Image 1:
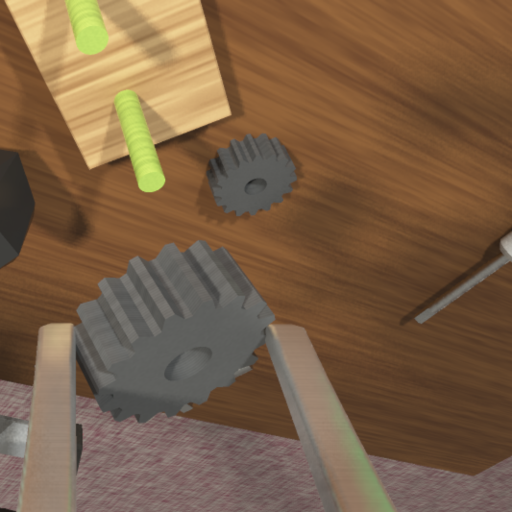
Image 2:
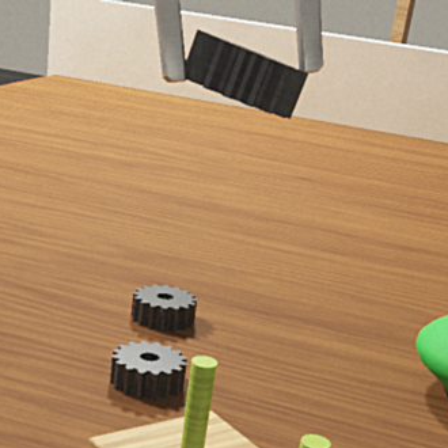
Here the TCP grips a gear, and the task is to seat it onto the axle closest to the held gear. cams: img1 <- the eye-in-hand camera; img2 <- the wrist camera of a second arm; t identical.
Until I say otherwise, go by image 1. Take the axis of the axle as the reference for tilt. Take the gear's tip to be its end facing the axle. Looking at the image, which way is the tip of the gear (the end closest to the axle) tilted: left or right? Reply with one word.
left

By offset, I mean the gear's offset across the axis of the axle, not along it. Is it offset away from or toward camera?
Away

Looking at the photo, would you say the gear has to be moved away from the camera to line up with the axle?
No

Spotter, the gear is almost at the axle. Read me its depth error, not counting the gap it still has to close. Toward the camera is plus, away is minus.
-1 mm

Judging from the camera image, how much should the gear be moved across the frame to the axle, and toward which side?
3 mm toward the right
